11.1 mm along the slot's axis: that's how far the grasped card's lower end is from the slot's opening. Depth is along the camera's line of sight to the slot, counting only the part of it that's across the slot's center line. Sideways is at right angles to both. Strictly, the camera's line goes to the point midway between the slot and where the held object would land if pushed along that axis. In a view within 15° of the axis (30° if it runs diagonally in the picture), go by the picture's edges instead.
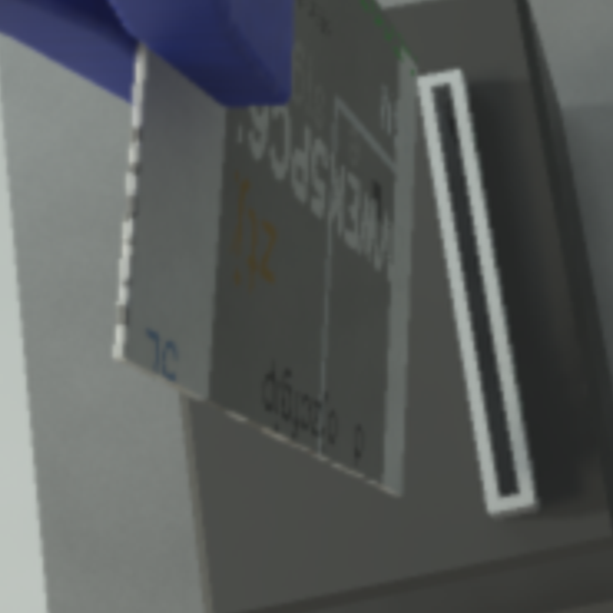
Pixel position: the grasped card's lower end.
(406, 272)
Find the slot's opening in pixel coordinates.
(473, 283)
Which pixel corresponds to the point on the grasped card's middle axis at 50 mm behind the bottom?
(284, 151)
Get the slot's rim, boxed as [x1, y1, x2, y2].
[430, 82, 520, 498]
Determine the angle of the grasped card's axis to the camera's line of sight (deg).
19°
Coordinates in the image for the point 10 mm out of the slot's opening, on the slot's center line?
(461, 260)
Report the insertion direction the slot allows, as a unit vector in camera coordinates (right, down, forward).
[0.01, 0.30, 0.95]
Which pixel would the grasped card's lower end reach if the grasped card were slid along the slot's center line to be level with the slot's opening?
(423, 297)
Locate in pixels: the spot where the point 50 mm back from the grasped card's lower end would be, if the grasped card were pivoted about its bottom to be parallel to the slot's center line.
(309, 123)
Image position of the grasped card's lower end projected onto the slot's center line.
(459, 257)
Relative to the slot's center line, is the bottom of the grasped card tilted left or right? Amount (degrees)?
Right, 4°
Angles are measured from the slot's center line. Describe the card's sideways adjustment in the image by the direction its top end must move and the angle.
Right, 4°
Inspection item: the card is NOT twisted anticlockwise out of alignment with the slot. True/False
True
